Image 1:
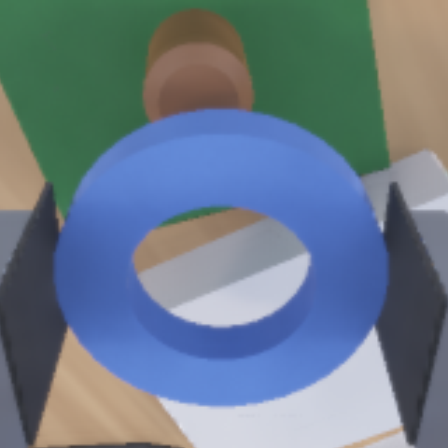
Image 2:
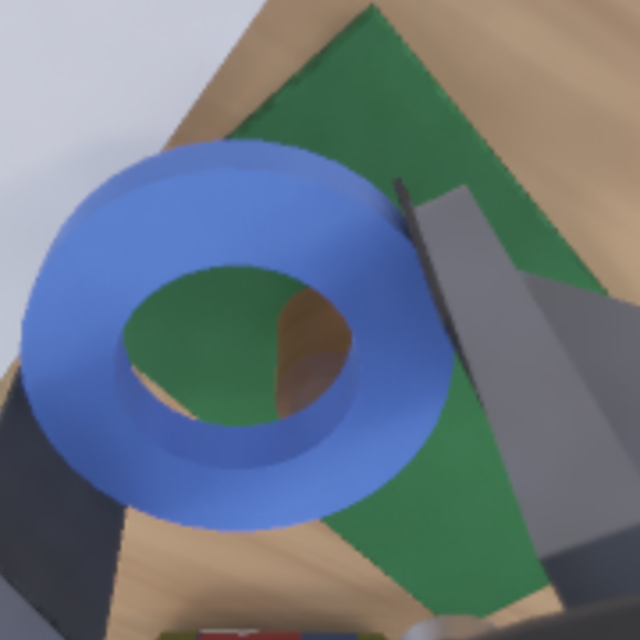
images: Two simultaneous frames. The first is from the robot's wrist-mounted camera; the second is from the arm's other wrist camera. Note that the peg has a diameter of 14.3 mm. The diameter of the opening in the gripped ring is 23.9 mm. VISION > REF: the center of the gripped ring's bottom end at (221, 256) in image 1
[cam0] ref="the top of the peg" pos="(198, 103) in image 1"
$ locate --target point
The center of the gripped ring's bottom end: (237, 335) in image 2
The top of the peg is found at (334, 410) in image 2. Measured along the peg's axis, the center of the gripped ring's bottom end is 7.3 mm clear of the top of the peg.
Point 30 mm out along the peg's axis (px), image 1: (206, 224)
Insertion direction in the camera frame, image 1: [-0.05, -0.58, 0.82]
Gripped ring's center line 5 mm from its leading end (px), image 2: (237, 362)
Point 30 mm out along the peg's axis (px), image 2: (344, 608)
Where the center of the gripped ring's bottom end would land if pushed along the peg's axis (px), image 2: (241, 299)
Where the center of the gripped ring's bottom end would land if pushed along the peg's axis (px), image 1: (218, 228)
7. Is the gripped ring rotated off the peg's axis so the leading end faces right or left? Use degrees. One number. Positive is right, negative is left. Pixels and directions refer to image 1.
+3
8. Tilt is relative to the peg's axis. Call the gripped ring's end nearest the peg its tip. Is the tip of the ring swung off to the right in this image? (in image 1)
Yes.
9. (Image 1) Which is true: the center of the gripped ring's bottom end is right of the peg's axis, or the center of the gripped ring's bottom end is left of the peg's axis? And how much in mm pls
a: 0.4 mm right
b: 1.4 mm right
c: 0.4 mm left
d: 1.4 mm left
b
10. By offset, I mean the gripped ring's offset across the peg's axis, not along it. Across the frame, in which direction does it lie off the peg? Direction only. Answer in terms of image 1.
right
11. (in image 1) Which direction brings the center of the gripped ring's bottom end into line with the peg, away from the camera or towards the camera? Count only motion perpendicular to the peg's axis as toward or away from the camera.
Towards
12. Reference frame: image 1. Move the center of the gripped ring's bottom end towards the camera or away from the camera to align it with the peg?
Towards
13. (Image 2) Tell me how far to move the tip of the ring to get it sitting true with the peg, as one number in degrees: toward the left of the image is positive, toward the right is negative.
-3°
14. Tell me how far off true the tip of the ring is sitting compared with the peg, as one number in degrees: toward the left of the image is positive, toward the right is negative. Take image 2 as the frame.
3°
